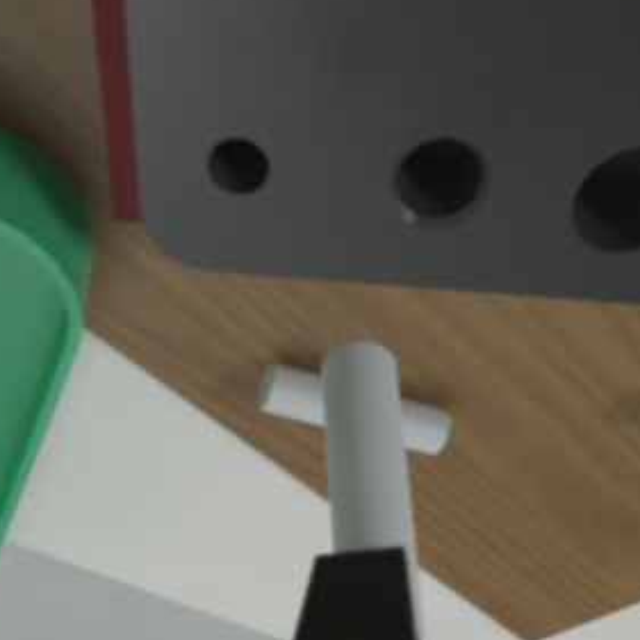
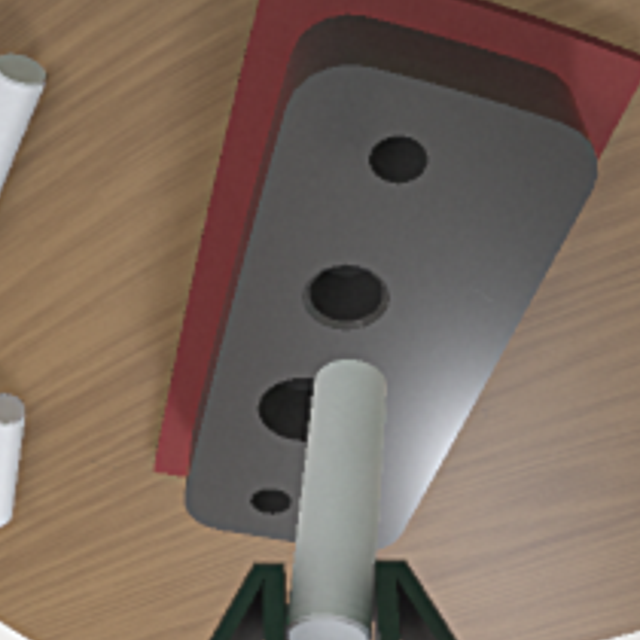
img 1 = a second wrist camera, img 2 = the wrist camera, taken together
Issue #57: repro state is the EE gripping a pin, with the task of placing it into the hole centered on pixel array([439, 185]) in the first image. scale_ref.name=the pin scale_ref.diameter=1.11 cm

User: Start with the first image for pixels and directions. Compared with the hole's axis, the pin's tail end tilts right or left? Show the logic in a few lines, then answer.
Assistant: Tip at [357, 366]
30 mm back along its center line: [373, 540]
If it were straight, that would be at [365, 532]
The difference has a component of 6.8 px right
At about 7.48 px/mm, that's 6.8 / 7.48 = 0.9 mm
Its tail end leans asin(0.9 / 30) = 2° that way, so its tip points left
Answer: Right

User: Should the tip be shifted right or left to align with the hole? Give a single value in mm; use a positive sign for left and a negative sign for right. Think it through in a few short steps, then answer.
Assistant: Tip at [357, 366], hole at [439, 185]
Gap along the axis ≈ 38.4 mm
Pushed straight in, it lands at [350, 195]
Its miss has a component of 89.8 px left
Scale that way ≈ 6.1 px/mm
Offset = 89.8 / 6.1 = 14.7 mm
Answer: -14.7

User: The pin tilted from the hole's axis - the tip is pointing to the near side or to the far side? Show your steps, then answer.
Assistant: Tip at [357, 366]
30 mm back along its center line: [373, 540]
If it were straight, that would be at [365, 532]
The difference has a component of 8.7 px to the far side
At about 4.45 px/mm, that's 8.7 / 4.45 = 2.0 mm
Its tail end leans asin(2.0 / 30) = 4° that way, so its tip points to the near side
Answer: Near side

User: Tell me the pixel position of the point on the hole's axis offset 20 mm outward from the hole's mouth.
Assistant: [448, 269]

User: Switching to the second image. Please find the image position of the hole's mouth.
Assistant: [345, 298]

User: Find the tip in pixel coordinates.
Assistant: [351, 382]

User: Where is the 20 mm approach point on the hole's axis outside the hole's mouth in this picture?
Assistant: [346, 369]

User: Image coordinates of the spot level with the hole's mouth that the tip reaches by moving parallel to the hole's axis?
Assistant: [349, 237]
